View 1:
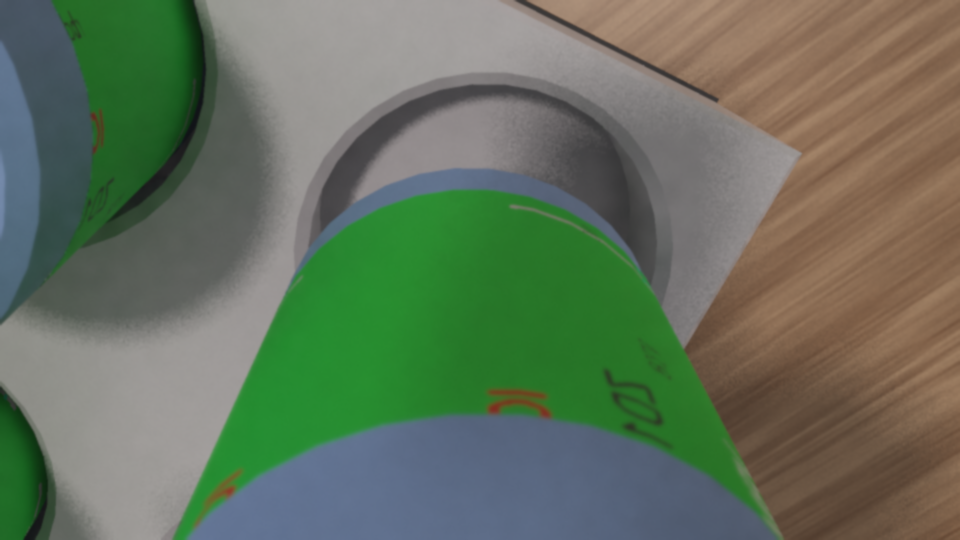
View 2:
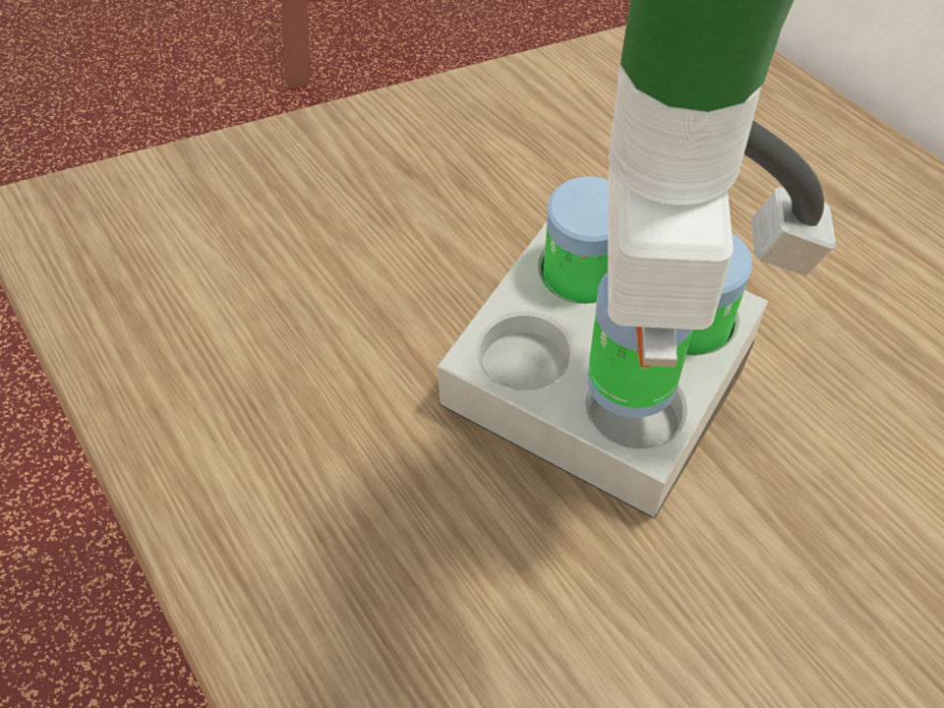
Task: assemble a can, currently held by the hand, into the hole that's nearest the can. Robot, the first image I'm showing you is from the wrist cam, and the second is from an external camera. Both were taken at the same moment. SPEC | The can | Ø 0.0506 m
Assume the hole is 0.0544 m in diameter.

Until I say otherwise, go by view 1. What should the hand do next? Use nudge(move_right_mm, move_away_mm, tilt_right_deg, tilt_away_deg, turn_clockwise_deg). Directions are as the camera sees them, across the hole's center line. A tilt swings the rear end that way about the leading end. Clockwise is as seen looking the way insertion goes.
nudge(4.5, -4.0, 3, 0, 0)
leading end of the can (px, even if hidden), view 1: (469, 344)
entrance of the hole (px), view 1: (485, 263)
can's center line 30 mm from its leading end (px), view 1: (472, 468)
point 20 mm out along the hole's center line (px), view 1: (497, 315)
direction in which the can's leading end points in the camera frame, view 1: [-0.02, -0.35, 0.94]
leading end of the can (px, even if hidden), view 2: (631, 382)
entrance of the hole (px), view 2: (636, 405)
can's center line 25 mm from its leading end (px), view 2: (636, 355)
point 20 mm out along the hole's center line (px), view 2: (640, 387)
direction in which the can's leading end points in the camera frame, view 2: [0.02, 0.59, 0.80]
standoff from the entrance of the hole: 18.7 mm
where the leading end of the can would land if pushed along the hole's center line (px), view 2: (628, 399)
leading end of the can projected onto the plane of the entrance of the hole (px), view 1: (461, 292)
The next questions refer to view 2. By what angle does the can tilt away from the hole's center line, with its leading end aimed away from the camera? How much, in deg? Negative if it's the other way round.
-3
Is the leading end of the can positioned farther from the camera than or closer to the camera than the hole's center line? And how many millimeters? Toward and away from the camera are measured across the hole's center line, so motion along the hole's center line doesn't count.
farther, 2.9 mm
